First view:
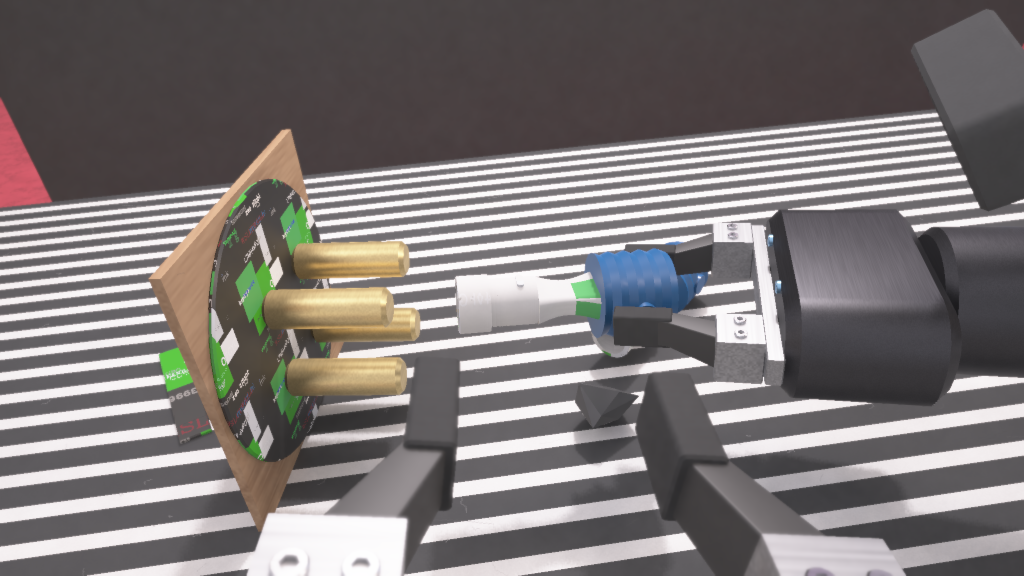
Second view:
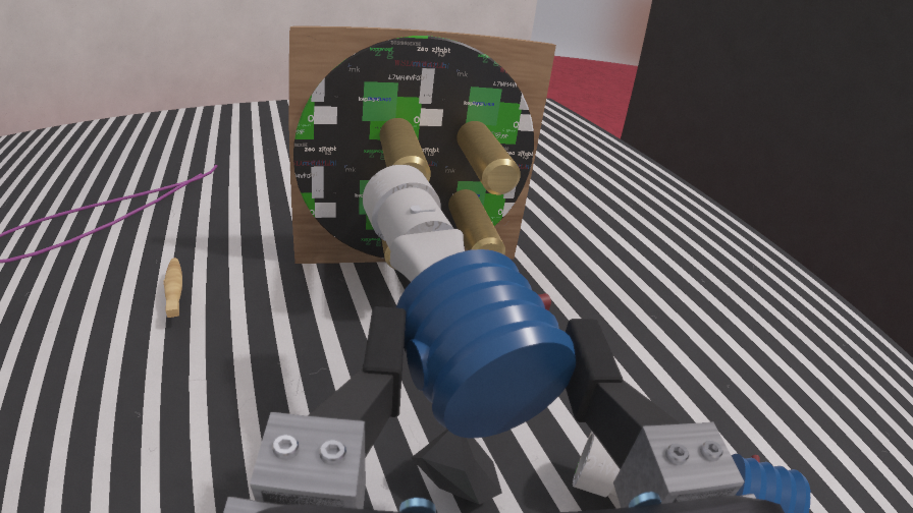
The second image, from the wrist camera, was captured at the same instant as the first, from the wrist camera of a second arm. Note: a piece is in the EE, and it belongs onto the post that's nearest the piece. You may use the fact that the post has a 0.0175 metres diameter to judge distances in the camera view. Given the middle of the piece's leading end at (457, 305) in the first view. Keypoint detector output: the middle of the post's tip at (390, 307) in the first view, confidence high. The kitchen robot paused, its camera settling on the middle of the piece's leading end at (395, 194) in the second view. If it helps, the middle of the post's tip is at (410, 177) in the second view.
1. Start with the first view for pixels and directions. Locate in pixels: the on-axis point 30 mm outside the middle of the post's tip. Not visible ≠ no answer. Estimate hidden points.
(458, 306)
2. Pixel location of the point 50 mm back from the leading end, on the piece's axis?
(576, 296)
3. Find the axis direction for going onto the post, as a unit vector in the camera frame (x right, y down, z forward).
[-1.00, 0.02, 0.07]
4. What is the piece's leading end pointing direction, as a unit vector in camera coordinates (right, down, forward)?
[-0.99, 0.07, -0.12]
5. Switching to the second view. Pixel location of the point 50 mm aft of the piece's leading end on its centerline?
(448, 286)
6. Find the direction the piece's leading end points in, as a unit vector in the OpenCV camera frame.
[-0.38, -0.59, 0.71]
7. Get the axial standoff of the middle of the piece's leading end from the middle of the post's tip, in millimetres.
31.4 mm
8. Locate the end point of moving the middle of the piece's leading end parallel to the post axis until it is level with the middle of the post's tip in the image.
(387, 159)
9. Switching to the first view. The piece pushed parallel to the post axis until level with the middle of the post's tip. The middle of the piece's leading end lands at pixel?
(382, 306)
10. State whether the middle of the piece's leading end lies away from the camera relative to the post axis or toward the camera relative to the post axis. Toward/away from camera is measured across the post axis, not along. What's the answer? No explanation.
toward
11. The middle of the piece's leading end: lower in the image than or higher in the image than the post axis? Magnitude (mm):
higher, 0.3 mm
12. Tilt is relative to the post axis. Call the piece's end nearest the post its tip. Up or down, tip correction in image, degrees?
Up 3.1°
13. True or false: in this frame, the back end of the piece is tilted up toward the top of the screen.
True
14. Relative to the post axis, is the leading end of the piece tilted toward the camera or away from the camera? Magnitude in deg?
toward, 11.1°
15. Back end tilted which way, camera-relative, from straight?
Away from the camera.
